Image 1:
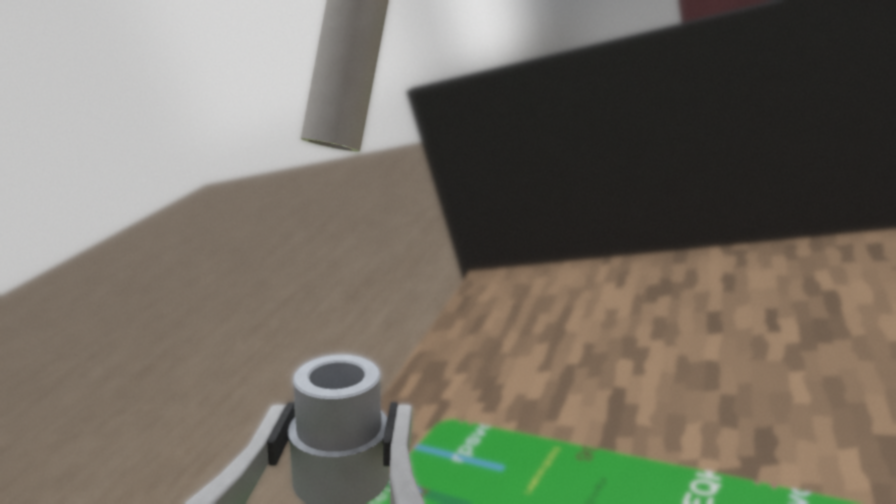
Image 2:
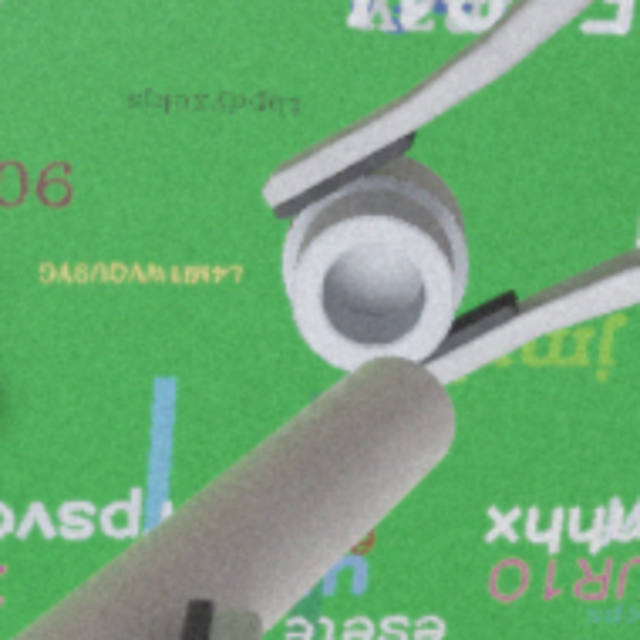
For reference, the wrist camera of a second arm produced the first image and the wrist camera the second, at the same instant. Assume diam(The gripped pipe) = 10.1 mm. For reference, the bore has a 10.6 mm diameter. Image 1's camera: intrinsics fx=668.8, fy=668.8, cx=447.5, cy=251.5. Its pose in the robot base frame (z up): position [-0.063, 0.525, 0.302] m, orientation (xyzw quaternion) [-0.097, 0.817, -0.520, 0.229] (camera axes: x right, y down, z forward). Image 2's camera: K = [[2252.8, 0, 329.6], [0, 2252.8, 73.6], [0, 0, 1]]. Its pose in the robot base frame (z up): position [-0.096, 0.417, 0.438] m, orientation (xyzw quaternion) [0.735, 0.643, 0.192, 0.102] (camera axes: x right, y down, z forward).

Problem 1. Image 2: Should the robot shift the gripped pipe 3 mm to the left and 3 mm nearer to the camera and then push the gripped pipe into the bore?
No. That move goes the wrong way. Tilt the gripped pipe's back end 20° to the right, pivoting on its tip. Shift the gripped pipe 3 mm to the left and 3 mm further from the camera. Then push it straight in.

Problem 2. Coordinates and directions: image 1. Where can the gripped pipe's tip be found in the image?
(330, 145)

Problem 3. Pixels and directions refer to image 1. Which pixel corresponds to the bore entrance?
(337, 373)

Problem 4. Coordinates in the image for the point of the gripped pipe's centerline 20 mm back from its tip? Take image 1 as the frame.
(353, 26)

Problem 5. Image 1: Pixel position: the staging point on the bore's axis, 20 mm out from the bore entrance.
(333, 277)

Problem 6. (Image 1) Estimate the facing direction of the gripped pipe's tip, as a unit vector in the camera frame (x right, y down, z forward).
[-0.19, 0.98, 0.02]

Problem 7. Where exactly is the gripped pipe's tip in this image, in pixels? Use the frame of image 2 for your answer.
(396, 415)

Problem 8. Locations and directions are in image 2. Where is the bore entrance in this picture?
(373, 296)

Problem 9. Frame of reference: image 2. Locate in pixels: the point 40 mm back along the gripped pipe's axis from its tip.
(179, 606)

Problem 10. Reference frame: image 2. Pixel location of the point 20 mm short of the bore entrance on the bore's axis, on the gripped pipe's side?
(369, 356)

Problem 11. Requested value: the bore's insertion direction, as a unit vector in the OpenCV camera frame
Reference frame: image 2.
[0.04, -0.18, 0.98]

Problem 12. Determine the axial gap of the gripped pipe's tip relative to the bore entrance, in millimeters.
45 mm

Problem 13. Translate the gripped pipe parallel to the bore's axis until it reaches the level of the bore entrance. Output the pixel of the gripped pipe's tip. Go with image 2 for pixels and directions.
(399, 268)

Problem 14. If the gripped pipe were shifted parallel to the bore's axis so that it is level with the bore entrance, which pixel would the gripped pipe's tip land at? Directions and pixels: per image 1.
(339, 384)

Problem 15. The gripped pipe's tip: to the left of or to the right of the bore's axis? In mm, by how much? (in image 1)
0 mm
